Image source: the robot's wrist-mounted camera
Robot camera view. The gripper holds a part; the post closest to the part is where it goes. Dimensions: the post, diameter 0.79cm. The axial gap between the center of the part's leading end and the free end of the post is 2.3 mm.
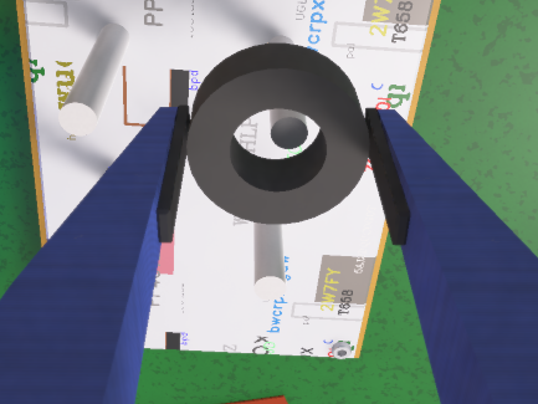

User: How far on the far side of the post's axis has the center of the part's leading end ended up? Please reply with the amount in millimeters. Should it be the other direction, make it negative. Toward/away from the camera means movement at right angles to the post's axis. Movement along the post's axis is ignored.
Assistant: -4.5
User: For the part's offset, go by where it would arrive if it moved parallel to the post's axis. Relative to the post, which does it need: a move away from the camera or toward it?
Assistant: away
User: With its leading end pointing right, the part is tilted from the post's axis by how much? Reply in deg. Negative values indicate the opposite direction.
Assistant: 0
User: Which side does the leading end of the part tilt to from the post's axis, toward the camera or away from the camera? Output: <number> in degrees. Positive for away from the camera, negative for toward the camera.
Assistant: 0
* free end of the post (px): [289, 133]
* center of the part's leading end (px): [276, 120]
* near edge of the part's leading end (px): [268, 42]
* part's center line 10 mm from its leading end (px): [277, 146]
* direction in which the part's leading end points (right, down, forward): [-0.01, -0.50, 0.87]
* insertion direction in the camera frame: [-0.01, -0.50, 0.86]
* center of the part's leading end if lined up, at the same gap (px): [289, 139]
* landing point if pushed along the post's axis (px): [275, 115]
